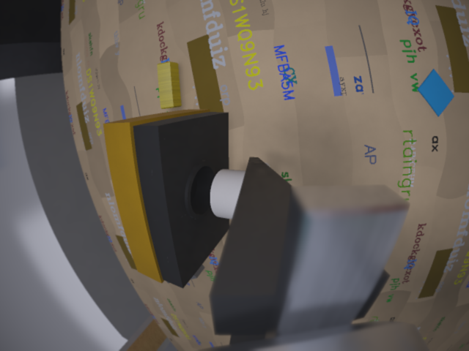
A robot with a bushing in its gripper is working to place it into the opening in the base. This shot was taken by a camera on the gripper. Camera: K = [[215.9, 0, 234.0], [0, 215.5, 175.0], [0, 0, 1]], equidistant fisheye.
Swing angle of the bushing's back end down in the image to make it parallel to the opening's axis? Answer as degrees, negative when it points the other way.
2.8
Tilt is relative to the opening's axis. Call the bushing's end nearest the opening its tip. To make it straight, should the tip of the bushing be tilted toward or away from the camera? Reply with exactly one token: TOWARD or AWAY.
TOWARD
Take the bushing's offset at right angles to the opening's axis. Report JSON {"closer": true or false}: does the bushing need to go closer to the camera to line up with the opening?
{"closer": true}
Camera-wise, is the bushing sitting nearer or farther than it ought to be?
farther
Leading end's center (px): (222, 193)
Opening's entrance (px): (203, 190)
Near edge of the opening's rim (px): (191, 188)
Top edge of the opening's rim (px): (208, 166)
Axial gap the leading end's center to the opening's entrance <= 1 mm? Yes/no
No
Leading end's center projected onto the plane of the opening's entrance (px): (208, 190)
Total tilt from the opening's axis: 5.9°
